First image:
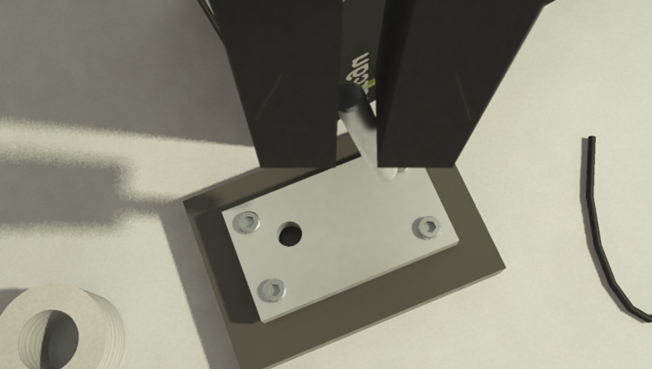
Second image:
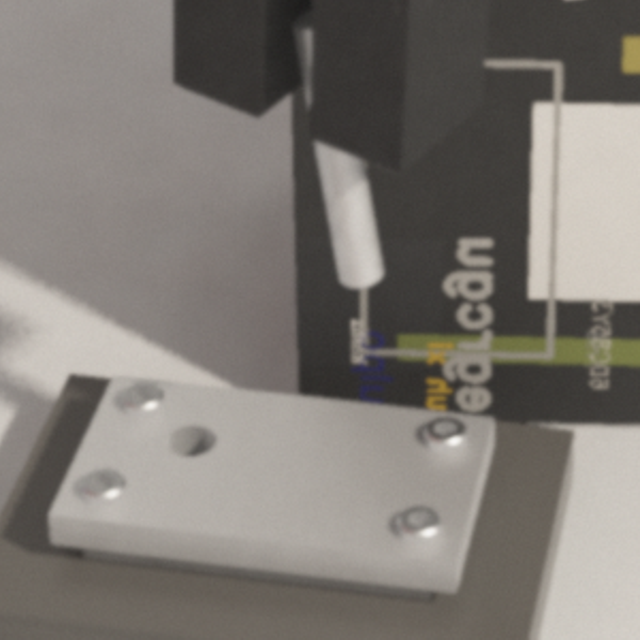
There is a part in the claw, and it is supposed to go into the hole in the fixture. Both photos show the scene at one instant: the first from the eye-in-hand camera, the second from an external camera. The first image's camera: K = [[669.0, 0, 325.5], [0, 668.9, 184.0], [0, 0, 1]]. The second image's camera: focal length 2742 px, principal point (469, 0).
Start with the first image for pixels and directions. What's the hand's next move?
Swing the part's top 11.2° to the right, pivoting on its bottom. Move the part 22.8 mm to the left and 5.9 mm toward the bottom of the picture. Then push it straight in.
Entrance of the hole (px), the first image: (289, 233)
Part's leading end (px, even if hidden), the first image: (384, 170)
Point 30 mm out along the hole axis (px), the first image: (273, 200)
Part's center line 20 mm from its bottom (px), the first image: (366, 132)
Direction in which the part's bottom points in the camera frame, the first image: [0.25, 0.31, 0.92]
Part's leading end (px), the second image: (362, 279)
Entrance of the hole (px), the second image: (191, 441)
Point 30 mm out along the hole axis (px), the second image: (182, 247)
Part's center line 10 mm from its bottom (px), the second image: (349, 206)
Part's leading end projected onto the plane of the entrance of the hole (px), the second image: (364, 476)
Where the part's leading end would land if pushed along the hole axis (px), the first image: (381, 209)
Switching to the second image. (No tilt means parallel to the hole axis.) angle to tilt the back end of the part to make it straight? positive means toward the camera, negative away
+7.7°
